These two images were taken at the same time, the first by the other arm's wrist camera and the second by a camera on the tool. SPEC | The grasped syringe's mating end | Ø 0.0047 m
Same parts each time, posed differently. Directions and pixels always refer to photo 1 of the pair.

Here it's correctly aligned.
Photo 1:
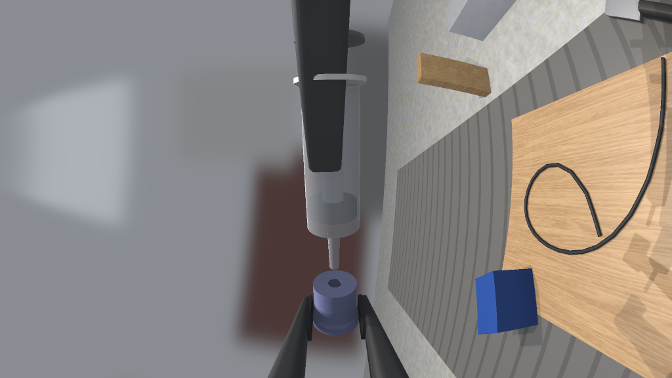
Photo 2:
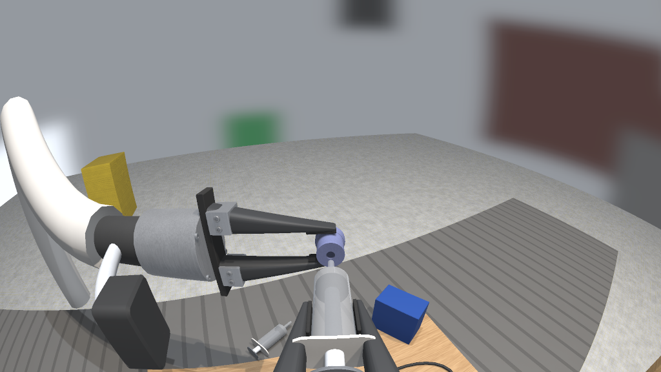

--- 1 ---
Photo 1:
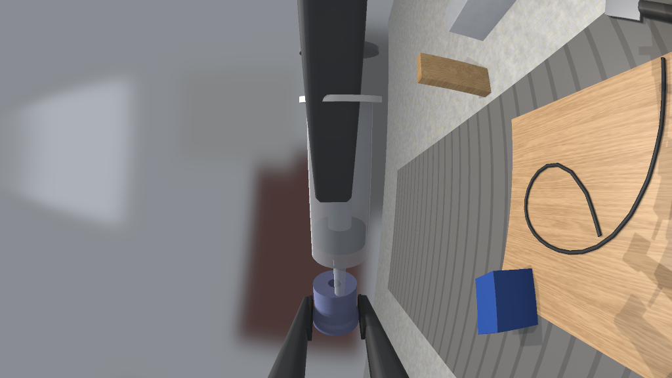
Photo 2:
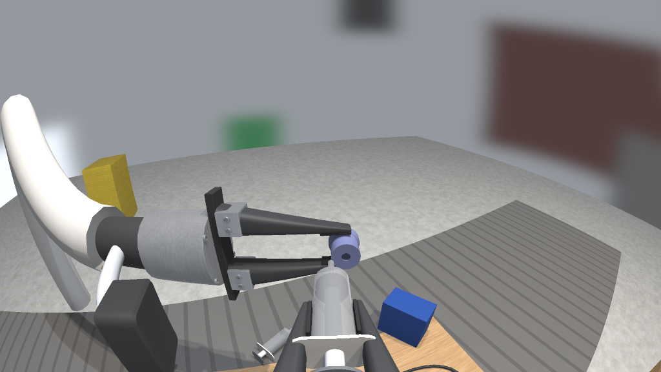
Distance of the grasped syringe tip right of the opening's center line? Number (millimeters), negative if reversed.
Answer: 1.8
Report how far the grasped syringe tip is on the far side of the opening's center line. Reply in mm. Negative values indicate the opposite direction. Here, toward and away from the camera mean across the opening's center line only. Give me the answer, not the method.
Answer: -9.7
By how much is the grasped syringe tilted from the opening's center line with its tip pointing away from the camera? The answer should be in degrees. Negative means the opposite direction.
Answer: 0
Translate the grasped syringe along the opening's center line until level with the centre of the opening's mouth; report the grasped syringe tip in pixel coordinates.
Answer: (339, 297)

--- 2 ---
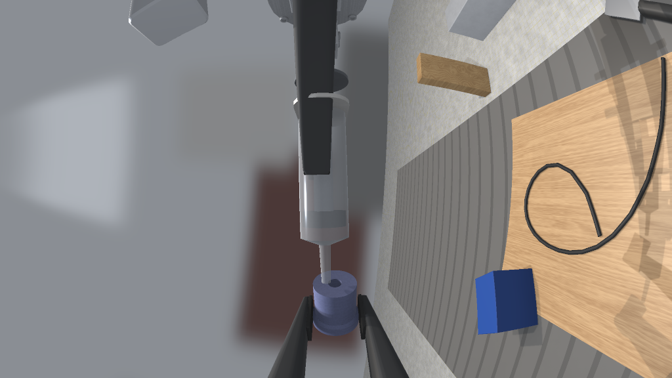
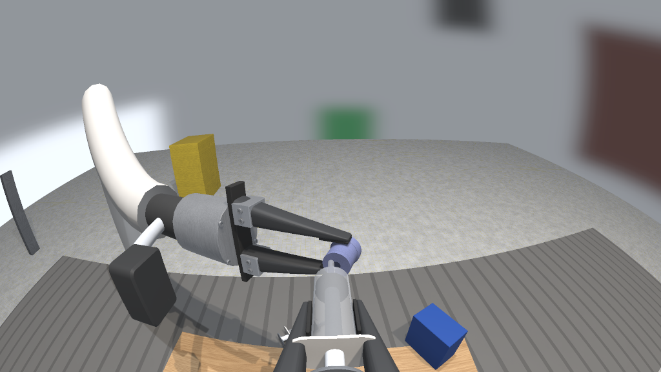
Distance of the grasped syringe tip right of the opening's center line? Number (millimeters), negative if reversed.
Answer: -3.6
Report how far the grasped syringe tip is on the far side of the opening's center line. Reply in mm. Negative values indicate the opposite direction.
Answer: -2.5
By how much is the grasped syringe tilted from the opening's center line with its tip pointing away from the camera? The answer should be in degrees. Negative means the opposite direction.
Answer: -21
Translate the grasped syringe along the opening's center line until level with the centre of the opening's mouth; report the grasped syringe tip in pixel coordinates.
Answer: (326, 287)

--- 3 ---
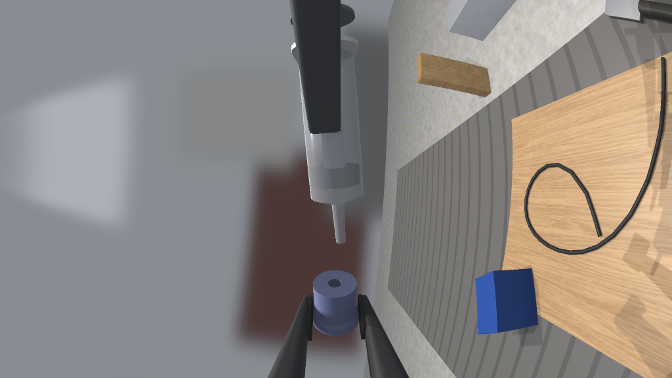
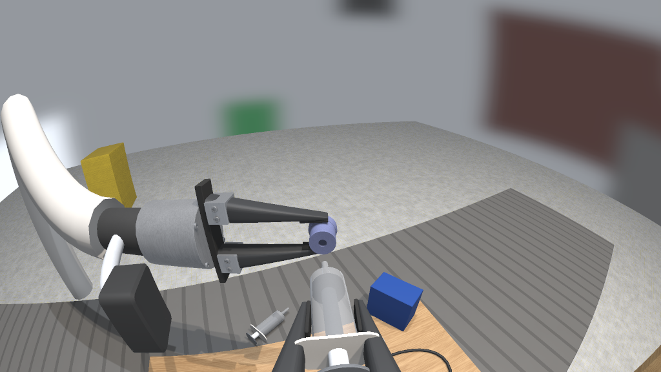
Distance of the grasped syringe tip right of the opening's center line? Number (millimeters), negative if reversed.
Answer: 2.8
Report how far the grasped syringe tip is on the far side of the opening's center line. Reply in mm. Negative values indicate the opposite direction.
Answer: 1.3
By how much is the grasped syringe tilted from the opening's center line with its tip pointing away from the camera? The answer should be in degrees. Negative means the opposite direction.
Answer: -4
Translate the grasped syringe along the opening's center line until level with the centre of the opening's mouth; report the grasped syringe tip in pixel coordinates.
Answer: (341, 281)
